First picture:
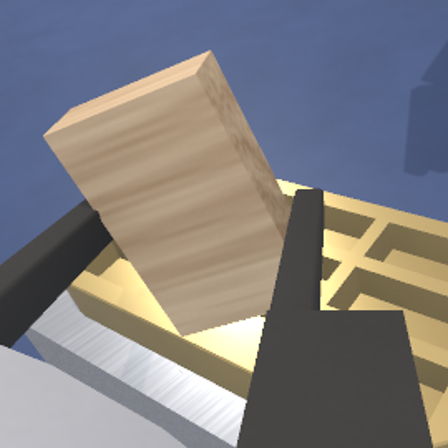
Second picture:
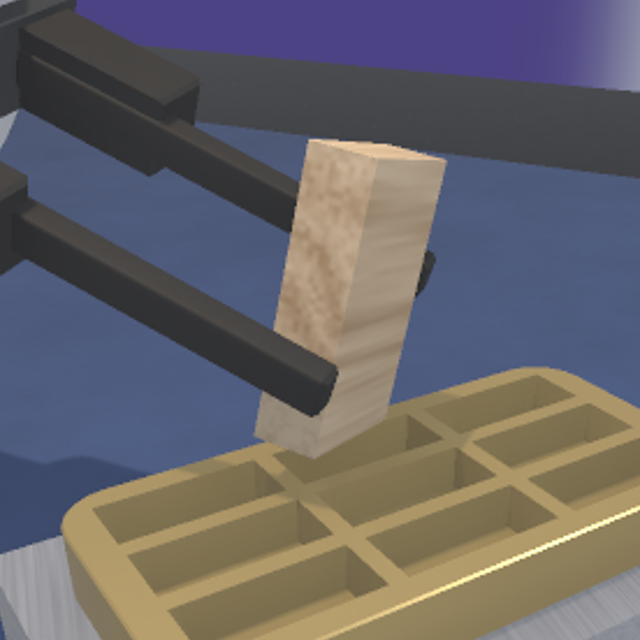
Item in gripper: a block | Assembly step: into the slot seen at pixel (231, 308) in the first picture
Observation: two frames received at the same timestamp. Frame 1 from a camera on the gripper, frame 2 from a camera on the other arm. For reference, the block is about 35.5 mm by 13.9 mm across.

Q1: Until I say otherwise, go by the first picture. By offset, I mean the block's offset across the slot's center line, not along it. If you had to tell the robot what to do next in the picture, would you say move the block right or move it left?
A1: I'd say move it left.

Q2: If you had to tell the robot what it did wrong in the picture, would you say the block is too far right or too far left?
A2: I'd say it's too far right.

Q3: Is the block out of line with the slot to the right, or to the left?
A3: right

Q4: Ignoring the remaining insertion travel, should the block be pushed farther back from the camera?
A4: Yes.

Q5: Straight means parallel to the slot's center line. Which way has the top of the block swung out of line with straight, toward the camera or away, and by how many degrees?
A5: Away from the camera, 11.8°

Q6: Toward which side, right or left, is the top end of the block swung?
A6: left

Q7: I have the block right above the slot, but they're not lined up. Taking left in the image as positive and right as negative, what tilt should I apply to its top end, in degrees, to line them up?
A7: -8.8°

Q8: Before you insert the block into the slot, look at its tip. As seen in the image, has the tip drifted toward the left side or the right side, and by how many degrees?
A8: The right side, 8.8 degrees

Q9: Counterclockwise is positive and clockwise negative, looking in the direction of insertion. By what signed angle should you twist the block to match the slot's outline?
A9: -31.5°

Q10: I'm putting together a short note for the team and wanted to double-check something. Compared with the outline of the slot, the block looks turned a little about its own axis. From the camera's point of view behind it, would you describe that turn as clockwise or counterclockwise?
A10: Counterclockwise

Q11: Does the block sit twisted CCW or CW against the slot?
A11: It sits twisted 31.5° CCW.

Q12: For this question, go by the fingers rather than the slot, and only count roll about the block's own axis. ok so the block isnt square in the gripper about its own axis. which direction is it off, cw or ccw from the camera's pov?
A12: cw

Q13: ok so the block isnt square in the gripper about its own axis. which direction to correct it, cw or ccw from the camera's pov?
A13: ccw
